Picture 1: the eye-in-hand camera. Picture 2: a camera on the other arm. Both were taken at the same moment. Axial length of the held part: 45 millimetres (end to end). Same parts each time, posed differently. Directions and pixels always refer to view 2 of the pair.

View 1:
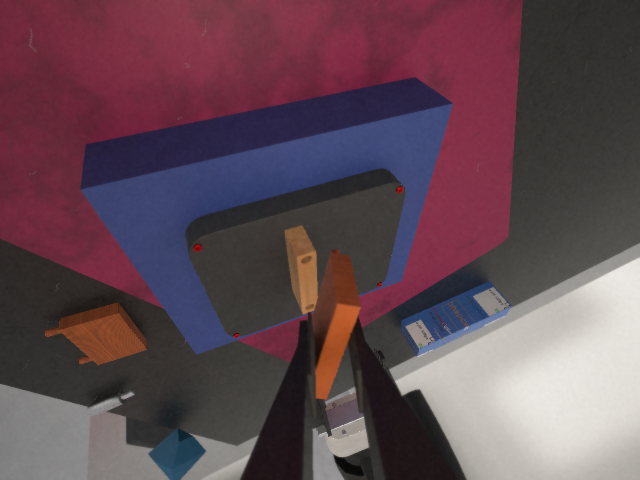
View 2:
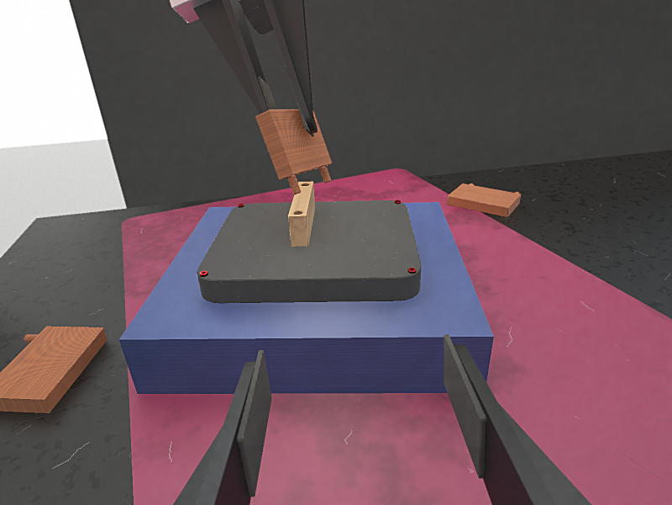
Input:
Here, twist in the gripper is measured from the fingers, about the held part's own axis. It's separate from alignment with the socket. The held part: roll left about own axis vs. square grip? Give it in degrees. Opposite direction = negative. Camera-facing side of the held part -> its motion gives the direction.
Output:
17
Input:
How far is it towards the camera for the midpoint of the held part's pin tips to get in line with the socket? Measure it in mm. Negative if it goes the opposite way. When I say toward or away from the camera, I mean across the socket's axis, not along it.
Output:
1.2
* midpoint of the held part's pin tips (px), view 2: [313, 187]
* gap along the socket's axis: 5.1 mm

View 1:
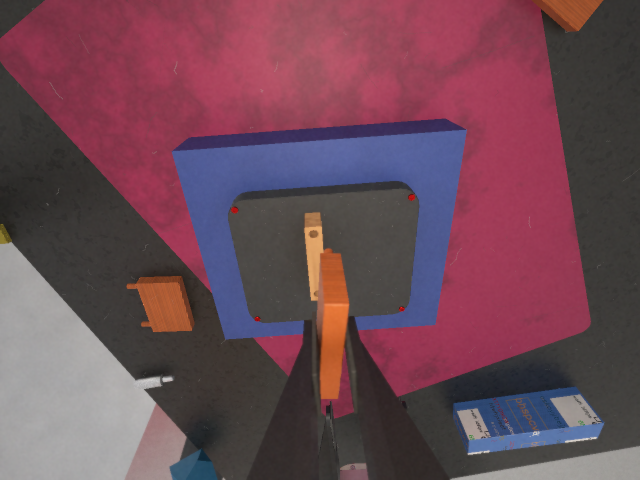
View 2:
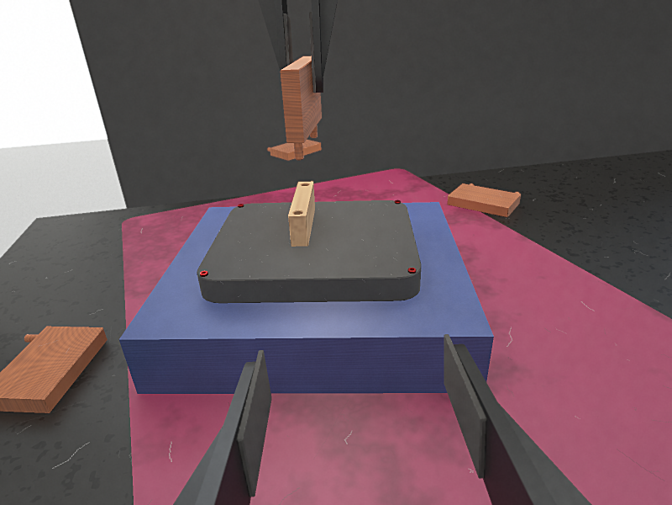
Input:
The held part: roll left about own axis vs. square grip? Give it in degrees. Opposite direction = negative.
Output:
7
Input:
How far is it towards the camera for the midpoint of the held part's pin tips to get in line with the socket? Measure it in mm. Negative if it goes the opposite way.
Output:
5.1
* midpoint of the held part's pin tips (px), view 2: [307, 147]
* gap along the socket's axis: 27.7 mm

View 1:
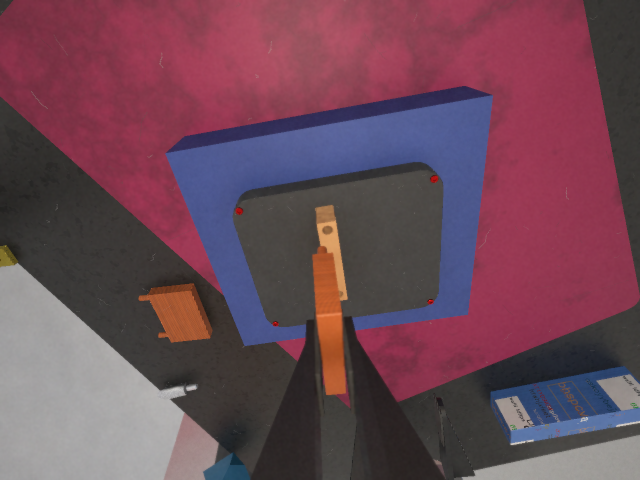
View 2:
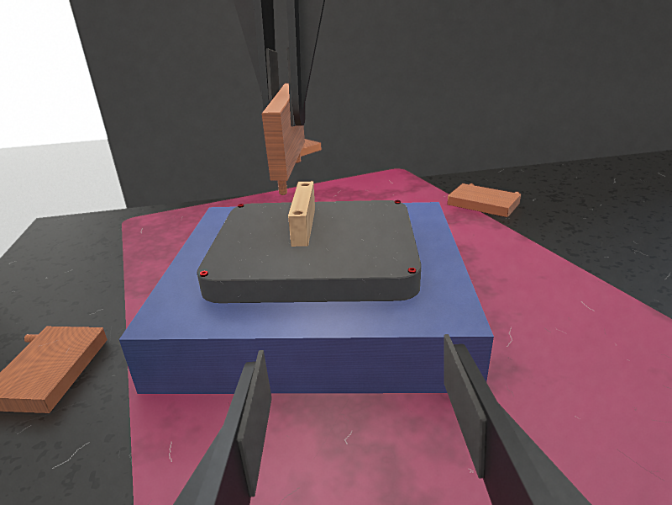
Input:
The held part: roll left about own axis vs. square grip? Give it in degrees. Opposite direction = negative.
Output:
0
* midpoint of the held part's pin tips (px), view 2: [290, 176]
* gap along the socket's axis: 12.9 mm

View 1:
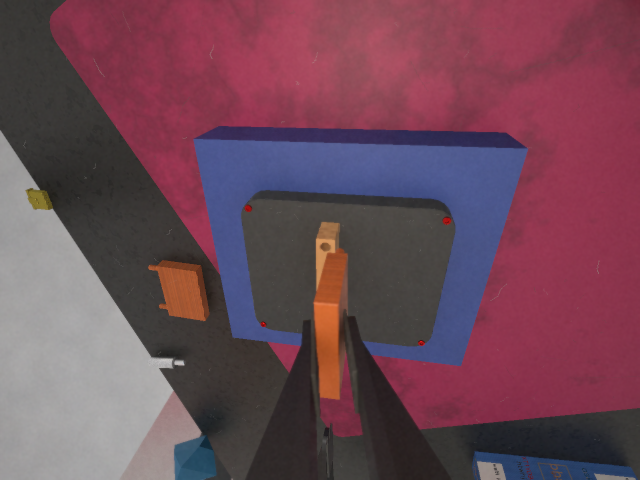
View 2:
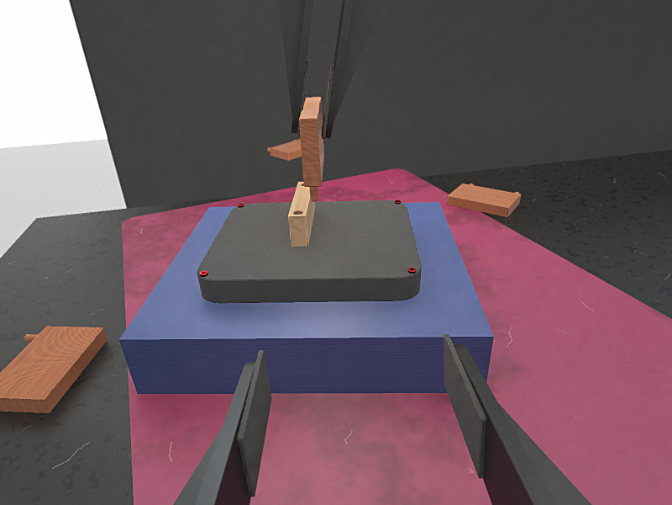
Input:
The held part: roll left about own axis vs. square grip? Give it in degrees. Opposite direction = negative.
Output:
3
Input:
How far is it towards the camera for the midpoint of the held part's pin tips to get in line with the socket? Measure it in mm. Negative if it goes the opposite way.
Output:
1.1
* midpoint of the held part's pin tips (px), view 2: [316, 186]
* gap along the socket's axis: 5.8 mm

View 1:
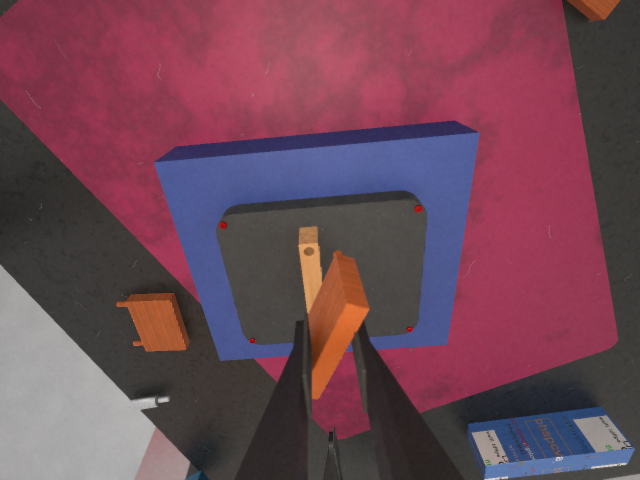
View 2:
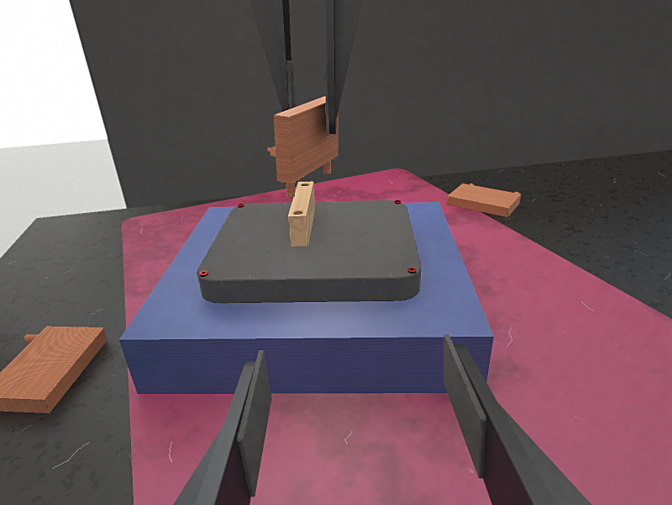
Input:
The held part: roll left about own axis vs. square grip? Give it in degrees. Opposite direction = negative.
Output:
25
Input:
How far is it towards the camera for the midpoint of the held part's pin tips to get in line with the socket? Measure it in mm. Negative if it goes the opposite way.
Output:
2.9
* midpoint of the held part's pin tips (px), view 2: [310, 184]
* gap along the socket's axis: 6.5 mm

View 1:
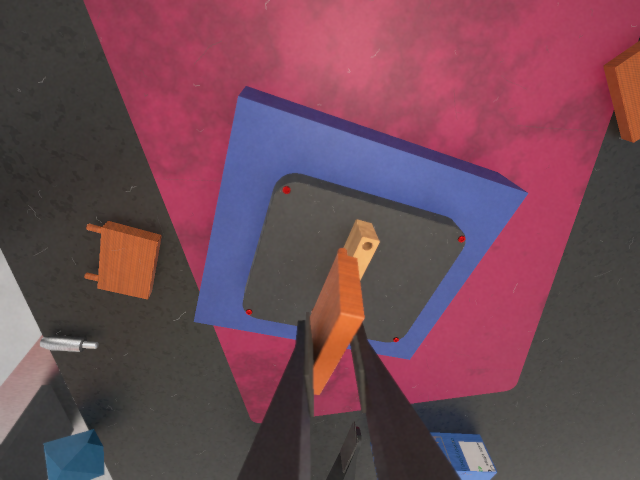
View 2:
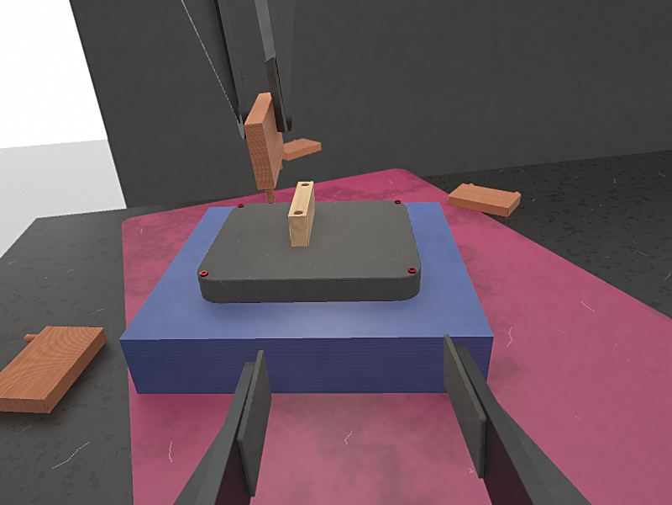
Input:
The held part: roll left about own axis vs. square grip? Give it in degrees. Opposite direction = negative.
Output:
22
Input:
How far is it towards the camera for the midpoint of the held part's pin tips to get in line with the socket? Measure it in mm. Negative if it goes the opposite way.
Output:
2.5
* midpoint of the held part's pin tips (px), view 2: [275, 184]
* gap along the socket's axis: 8.2 mm
